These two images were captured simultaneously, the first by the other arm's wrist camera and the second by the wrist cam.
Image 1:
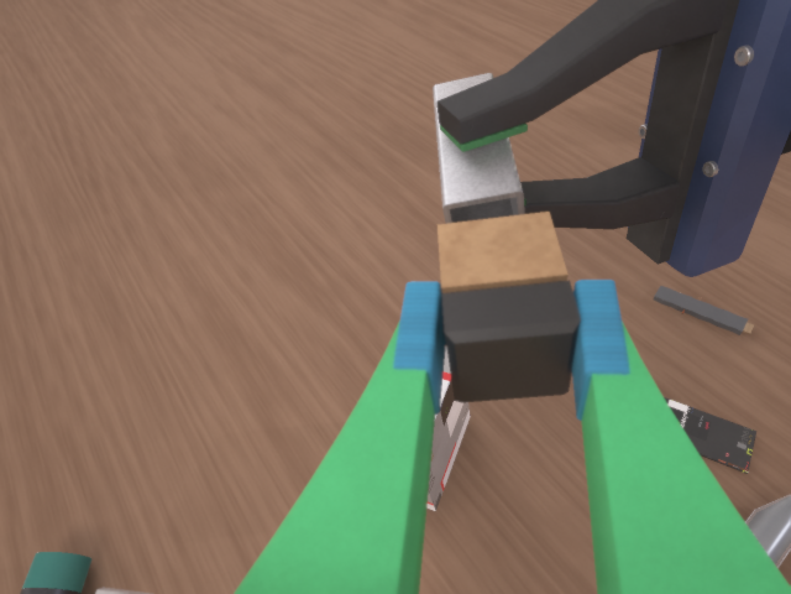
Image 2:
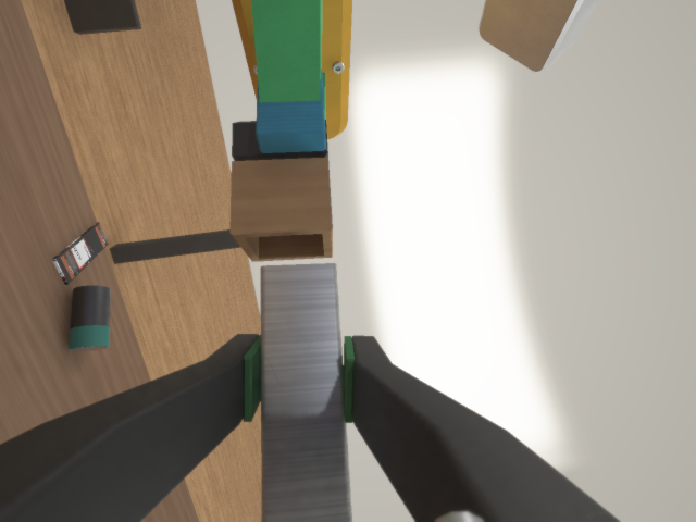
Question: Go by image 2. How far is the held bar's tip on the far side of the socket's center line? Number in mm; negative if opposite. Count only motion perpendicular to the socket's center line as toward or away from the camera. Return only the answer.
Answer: 0.6

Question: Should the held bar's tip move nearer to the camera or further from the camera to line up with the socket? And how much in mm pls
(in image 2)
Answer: nearer, 0.6 mm

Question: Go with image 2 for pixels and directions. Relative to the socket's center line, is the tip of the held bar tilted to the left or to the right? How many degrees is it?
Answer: 0 degrees

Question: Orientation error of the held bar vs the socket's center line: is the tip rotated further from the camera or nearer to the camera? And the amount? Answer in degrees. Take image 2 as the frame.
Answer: 0 degrees

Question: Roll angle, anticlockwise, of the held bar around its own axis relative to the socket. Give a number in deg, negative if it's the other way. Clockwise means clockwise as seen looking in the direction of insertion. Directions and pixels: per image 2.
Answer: -4

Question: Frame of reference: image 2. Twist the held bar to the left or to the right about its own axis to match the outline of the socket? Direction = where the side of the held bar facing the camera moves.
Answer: left

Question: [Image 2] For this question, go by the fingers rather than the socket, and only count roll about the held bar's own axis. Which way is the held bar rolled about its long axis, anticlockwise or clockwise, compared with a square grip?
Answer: clockwise

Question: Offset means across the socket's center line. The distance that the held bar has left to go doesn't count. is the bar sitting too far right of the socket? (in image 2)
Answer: yes

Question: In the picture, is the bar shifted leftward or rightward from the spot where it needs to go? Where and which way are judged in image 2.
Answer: It's shifted rightward.
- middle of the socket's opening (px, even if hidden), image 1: (493, 257)
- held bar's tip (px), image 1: (486, 228)
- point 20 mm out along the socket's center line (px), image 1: (485, 208)
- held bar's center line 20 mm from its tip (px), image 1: (478, 182)
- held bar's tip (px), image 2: (299, 273)
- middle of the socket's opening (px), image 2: (287, 247)
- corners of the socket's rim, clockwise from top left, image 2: (243, 237), (322, 233), (324, 255), (258, 259)
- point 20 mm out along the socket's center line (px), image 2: (289, 316)
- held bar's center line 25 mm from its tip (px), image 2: (302, 364)
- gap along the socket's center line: 7.7 mm
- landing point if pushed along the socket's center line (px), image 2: (298, 248)
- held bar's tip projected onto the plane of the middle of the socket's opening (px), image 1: (489, 248)

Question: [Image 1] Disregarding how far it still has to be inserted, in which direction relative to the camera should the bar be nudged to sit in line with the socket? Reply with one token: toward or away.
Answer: away

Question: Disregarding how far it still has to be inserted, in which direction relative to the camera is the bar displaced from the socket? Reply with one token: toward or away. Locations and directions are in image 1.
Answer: toward

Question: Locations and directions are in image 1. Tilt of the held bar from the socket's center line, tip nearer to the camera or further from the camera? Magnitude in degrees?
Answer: 0 degrees

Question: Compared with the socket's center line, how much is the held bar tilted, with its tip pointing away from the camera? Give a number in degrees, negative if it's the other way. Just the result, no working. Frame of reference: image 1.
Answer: 0
